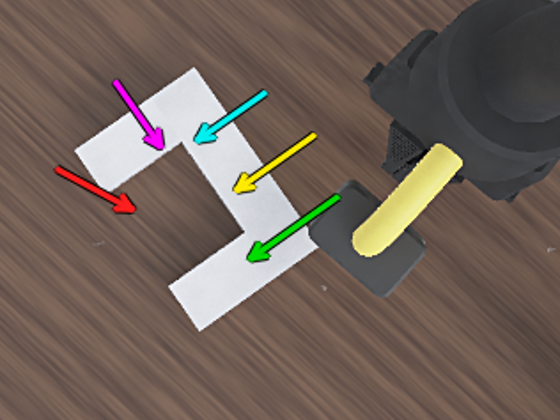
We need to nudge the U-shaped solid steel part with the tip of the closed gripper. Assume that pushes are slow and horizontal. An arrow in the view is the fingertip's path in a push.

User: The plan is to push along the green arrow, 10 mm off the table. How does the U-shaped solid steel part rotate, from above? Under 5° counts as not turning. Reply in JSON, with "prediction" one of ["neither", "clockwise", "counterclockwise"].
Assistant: {"prediction": "clockwise"}

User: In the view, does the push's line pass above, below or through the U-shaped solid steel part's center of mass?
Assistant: Below it

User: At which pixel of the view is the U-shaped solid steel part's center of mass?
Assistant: (207, 191)

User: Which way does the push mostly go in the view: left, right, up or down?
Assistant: left

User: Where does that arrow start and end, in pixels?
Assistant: From (337, 197) to (251, 258)
